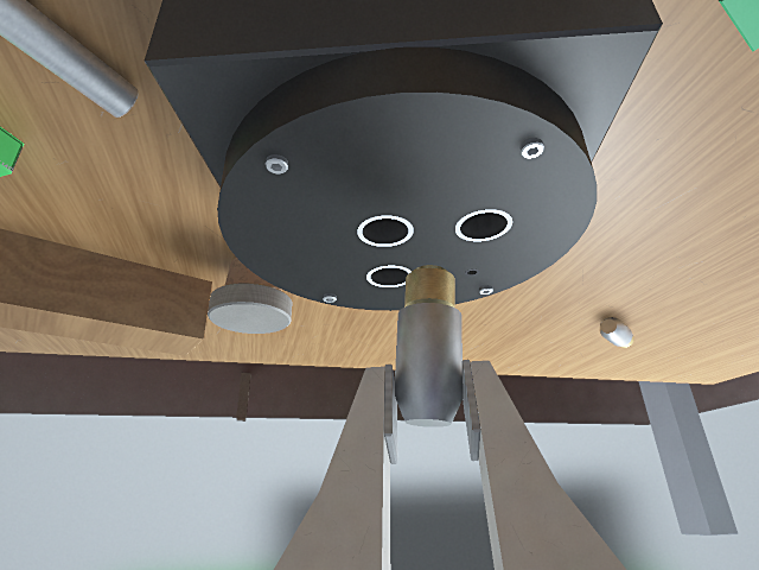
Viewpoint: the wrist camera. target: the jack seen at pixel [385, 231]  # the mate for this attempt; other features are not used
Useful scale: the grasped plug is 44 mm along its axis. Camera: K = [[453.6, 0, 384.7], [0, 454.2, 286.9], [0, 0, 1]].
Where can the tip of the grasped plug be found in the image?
(430, 273)
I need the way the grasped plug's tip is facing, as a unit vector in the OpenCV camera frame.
[0.06, -0.90, 0.43]
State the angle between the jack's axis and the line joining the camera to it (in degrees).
57
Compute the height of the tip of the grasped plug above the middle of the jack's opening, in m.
0.0177
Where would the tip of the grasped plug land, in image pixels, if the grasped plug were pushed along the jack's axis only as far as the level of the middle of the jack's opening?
(426, 224)
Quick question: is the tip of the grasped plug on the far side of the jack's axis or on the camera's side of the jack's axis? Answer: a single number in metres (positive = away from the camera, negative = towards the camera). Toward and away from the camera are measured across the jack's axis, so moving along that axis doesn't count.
-0.0027
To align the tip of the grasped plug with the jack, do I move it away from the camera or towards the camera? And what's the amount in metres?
0.0027 m away
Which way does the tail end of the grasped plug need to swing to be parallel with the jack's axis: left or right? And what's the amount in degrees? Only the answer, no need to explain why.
5° right
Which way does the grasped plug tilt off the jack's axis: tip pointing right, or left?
right
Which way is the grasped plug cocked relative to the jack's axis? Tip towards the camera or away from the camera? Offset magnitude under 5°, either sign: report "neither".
neither
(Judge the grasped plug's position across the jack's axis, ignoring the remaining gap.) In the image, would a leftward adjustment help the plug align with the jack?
Yes
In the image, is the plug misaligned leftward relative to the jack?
No
